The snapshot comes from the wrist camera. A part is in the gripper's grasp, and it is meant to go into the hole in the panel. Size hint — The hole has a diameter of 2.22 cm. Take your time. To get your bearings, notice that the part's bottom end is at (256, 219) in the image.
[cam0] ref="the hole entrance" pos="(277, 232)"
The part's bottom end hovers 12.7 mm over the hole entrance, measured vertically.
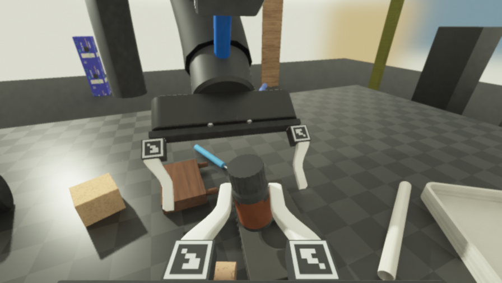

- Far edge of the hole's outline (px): (277, 219)
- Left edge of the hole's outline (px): (261, 230)
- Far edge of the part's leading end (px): (257, 208)
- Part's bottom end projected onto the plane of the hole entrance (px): (256, 232)
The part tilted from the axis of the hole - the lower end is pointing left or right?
Right
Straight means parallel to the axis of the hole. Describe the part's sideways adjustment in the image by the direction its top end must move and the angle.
Right, 8°
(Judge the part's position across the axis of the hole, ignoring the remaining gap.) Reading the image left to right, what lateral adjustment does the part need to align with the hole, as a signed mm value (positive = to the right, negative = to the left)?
+14.1 mm
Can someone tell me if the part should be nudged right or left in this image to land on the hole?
It should be nudged right.
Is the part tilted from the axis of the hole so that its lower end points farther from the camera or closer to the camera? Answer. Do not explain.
Farther
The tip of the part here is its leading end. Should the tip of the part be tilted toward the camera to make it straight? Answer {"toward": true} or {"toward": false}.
{"toward": true}
